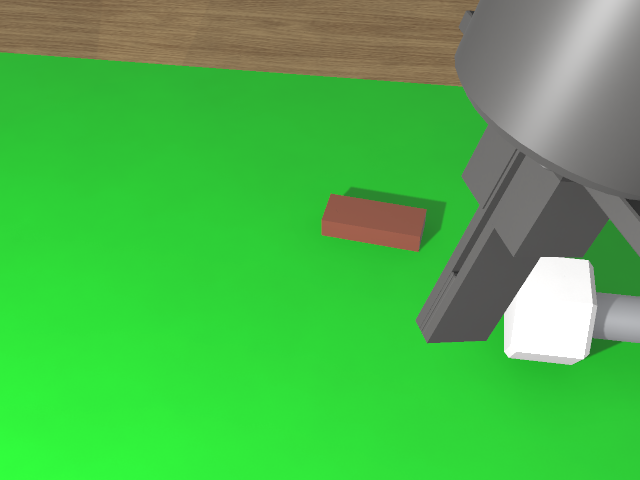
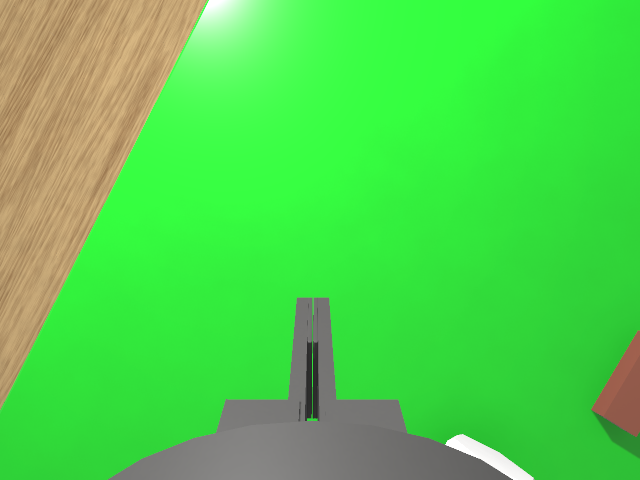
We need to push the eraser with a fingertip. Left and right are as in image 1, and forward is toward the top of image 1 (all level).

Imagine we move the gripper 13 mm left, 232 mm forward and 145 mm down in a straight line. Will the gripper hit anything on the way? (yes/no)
no
